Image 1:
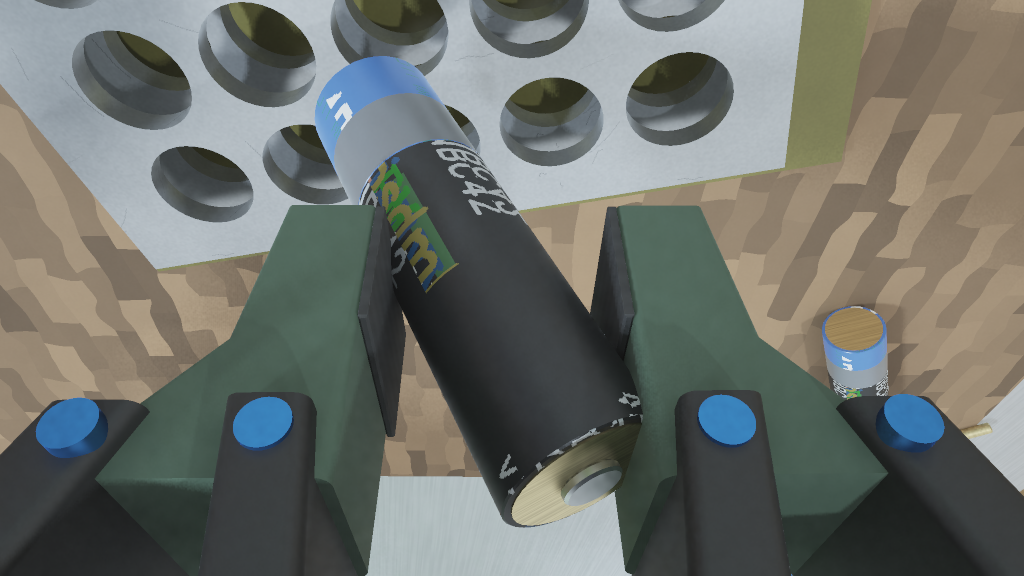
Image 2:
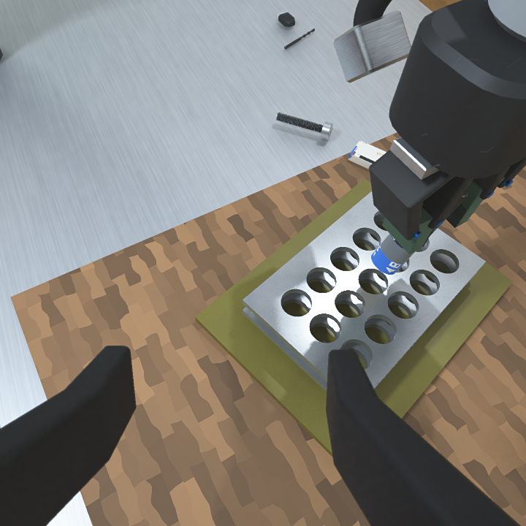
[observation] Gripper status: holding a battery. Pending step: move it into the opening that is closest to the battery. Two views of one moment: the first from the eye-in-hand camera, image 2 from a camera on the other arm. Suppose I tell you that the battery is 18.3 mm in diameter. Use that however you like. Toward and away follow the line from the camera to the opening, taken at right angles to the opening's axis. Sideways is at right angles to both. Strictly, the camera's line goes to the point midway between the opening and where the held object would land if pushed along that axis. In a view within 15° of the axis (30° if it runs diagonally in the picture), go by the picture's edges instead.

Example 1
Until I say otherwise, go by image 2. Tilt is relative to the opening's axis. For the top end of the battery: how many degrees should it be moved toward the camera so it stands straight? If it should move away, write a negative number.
+21°
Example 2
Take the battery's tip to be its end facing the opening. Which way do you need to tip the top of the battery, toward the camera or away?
toward
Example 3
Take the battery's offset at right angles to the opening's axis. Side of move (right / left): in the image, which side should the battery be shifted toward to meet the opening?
Left
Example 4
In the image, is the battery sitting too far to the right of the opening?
Yes
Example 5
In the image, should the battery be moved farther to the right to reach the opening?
No
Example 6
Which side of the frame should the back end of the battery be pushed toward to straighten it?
Left
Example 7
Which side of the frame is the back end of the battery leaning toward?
Right
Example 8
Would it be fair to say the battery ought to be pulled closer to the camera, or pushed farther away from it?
pushed
